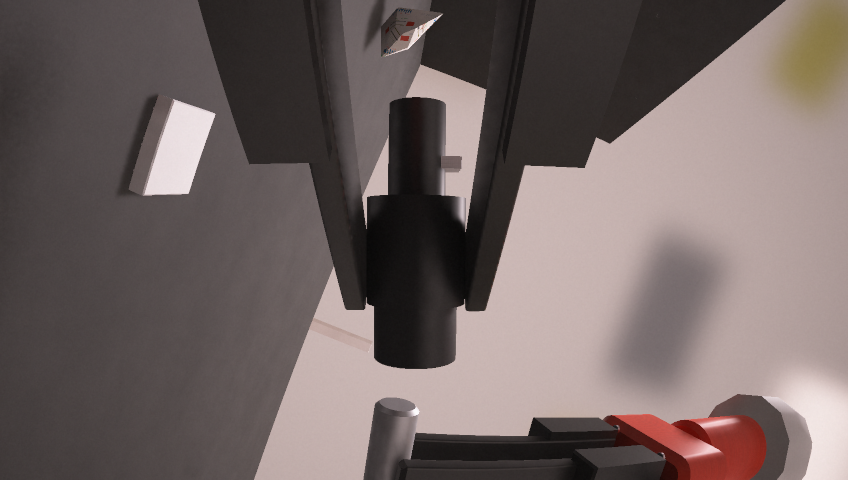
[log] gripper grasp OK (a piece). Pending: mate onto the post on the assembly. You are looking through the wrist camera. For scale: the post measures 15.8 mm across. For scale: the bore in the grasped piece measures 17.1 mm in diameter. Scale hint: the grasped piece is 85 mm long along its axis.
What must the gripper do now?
Tilt the piece's tail end 9° right, pivoting on its leading end. Shift the piece 3 mm left and 1 mm away from the camera. Then slide it straight on.

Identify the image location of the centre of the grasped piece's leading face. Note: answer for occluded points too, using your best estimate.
(414, 357)

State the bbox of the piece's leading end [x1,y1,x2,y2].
[374, 347, 455, 369]

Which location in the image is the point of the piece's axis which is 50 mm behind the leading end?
(416, 209)

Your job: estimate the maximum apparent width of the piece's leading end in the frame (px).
81 px

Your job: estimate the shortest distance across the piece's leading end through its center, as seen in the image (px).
21 px

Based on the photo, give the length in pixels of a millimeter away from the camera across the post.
1.0

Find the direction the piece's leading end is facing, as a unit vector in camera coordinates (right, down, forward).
[-0.01, 1.00, 0.02]

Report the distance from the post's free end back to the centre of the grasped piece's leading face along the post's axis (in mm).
18 mm

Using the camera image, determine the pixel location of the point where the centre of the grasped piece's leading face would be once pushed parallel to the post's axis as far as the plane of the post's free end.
(406, 407)
